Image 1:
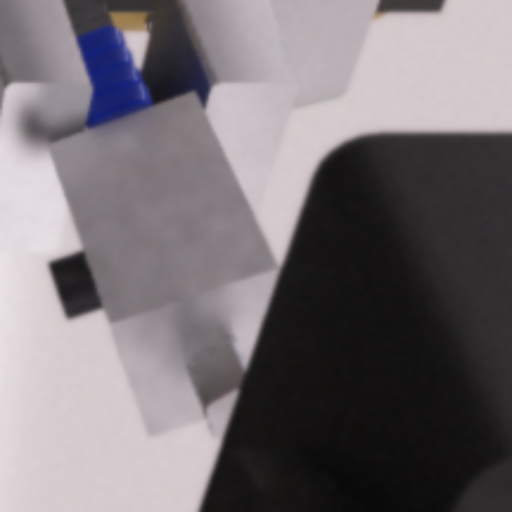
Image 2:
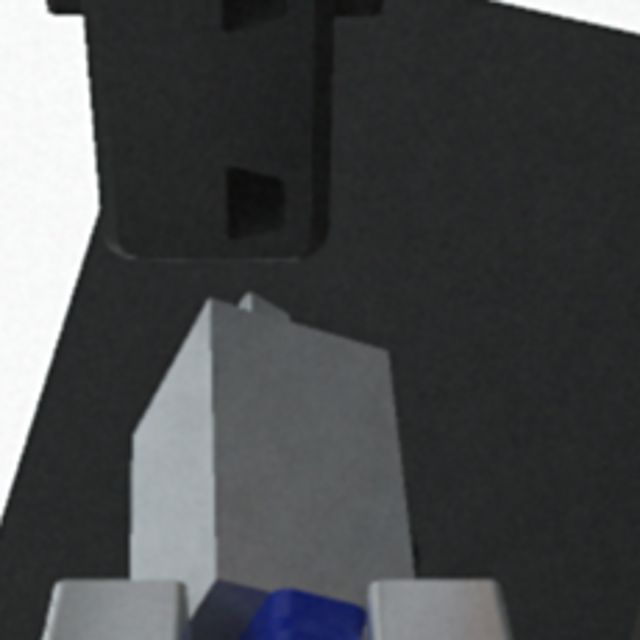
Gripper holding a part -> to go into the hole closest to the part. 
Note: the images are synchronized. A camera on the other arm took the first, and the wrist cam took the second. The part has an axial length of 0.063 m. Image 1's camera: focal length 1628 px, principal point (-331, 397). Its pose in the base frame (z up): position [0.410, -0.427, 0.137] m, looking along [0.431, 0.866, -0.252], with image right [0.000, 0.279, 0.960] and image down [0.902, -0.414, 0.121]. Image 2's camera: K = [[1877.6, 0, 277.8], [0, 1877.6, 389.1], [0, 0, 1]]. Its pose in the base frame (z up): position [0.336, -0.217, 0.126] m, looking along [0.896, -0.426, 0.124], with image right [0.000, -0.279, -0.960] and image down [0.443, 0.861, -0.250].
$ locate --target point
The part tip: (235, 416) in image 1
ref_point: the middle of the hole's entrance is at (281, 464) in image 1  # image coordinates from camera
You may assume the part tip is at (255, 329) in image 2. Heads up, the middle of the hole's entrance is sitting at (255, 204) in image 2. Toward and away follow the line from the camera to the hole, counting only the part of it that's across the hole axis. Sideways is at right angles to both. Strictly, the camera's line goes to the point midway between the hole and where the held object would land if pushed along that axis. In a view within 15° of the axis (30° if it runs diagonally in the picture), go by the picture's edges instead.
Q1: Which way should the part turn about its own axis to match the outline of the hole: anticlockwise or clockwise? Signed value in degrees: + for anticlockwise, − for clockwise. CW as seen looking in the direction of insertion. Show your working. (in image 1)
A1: Across its tip, its midline runs from (208, 424) to (262, 407)
Matched to the hole, that would run from (209, 417) to (261, 415)
So it's rolled about 24° clockwise
Answer: 24
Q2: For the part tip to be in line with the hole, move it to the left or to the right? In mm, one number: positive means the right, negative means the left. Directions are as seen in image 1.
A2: 2.2
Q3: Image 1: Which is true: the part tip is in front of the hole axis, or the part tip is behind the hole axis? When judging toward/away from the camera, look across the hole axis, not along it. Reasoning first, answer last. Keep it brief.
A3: Image 1: tip at (235, 416), hole at (281, 464)
Image 2: tip at (255, 329), hole at (255, 204)
Let g be the gap along the axis, d the offset away from image 1's camera, and s the offset to the right in image 1
s ≈ -2.2 mm
In image 1 it looks 5.3 mm out along the axis: 0.77 g - 0.64 d - 0.01 s = 5.3
In image 2 it looks 10.4 mm out along the axis: 0.63 g + 0.7 d - 0.34 s = 10.4
Solving: g = 10.5 mm, d = 4.4 mm
Answer: behind
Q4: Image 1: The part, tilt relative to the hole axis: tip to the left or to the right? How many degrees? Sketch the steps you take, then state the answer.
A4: Tip at (235, 416)
50 mm back along its center line: (104, 97)
If it were straight, that would be at (123, 96)
The difference has a component of 17.5 px to the left
At about 9.47 px/mm, that's 17.5 / 9.47 = 1.8 mm
Its back end leans asin(1.8 / 50) = 2° that way, so its tip points to the right
Answer: right, 2°
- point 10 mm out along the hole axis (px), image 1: (250, 380)
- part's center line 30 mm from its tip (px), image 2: (268, 613)
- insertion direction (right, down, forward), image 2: [0.00, -0.71, 0.71]
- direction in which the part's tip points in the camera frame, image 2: [-0.04, -0.71, 0.71]
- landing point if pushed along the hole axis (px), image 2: (256, 247)
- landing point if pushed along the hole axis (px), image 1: (266, 504)
